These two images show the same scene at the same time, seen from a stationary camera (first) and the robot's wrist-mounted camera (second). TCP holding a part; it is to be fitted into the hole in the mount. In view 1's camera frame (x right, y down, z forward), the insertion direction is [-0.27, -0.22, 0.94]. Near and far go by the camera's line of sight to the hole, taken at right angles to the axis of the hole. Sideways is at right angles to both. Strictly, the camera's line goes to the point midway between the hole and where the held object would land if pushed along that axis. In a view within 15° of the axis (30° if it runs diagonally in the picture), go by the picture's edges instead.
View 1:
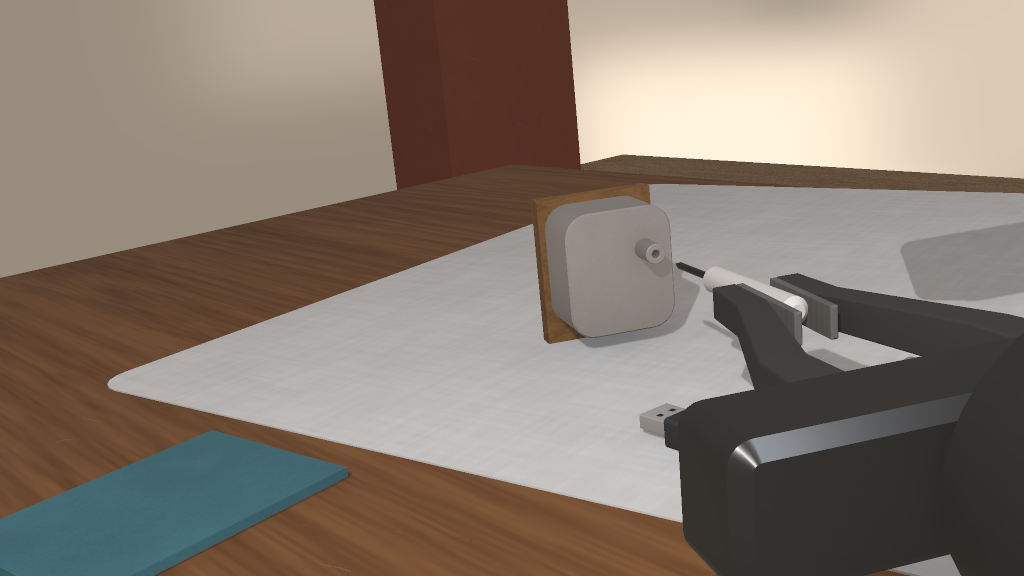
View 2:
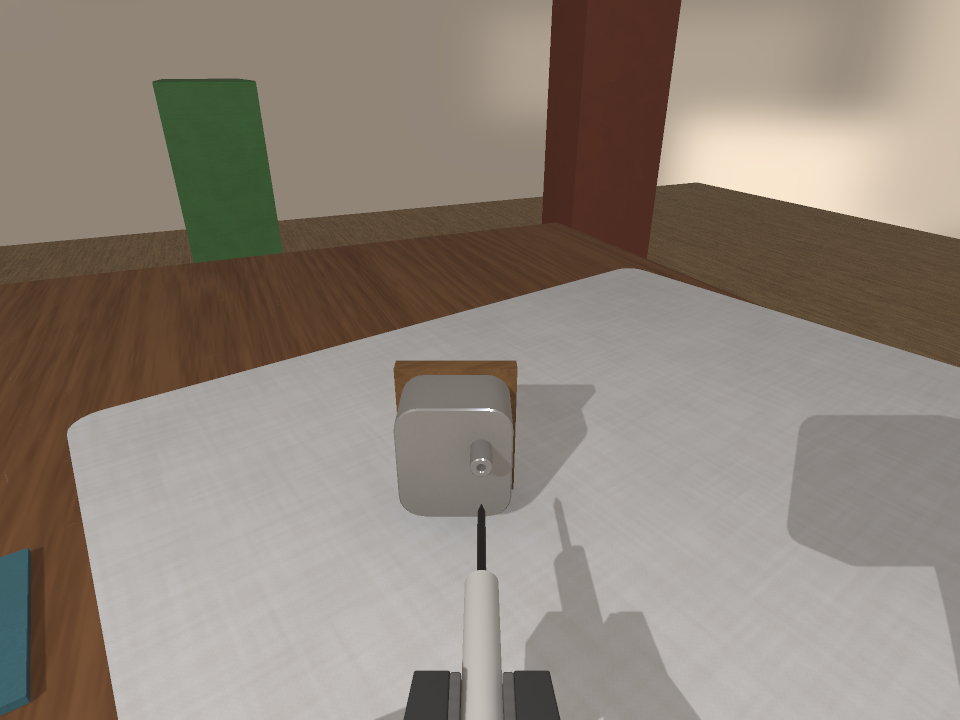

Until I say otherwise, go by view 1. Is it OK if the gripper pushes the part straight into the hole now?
Yes. It's lined up and straight, so push it straight in.
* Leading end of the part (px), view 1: (676, 263)
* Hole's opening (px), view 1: (656, 254)
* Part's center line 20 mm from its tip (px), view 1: (701, 273)
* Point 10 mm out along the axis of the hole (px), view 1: (667, 259)
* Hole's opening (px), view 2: (481, 468)
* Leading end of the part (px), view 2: (481, 504)
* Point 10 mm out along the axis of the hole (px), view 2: (481, 488)
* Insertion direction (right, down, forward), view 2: [0.00, -0.45, 0.89]
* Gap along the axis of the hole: 17 mm
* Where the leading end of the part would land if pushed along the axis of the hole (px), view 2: (481, 468)
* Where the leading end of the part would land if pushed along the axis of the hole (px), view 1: (656, 254)
